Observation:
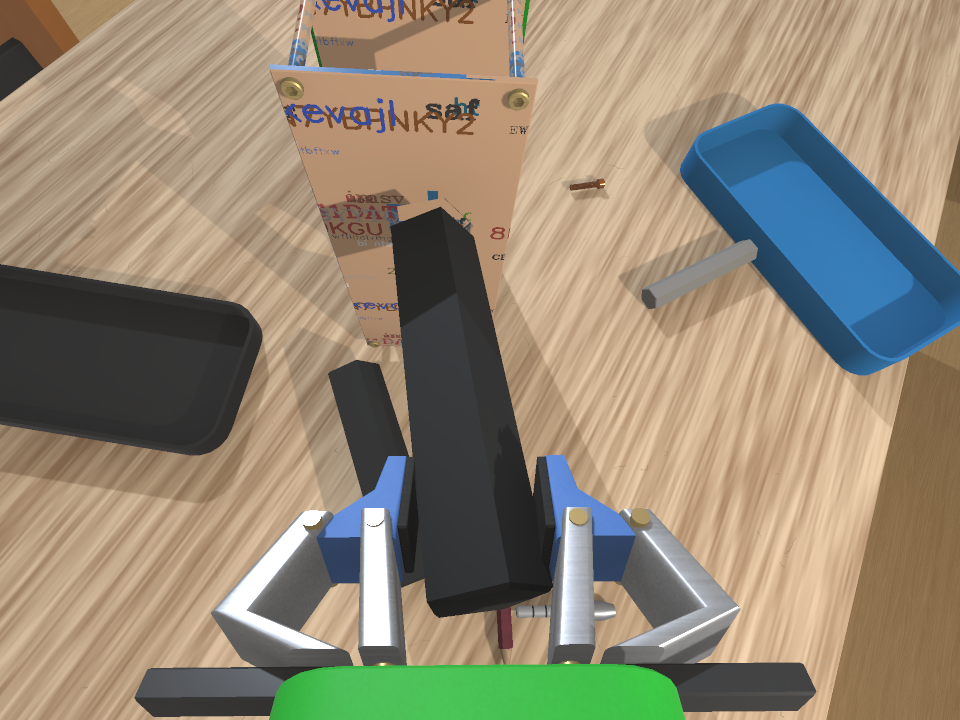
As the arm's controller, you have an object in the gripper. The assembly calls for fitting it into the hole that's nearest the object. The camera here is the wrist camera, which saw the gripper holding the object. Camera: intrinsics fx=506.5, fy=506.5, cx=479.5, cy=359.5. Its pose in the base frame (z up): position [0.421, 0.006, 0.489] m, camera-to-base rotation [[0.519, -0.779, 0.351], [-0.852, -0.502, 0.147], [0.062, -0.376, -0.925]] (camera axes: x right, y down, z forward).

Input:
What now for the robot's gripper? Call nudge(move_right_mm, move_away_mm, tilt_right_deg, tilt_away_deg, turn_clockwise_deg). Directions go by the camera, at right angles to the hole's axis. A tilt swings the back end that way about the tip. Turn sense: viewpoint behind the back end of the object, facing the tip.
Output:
nudge(0.3, 15.7, -8, 13, 3)

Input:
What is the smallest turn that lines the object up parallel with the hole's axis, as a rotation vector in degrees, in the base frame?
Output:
[6, -11, -8]
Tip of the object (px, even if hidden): [430, 239]
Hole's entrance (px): [431, 224]
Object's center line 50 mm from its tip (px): [445, 339]
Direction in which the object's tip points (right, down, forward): [-0.16, -0.82, 0.55]
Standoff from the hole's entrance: 19.2 mm
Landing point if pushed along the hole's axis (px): [431, 201]
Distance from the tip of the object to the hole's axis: 15.7 mm
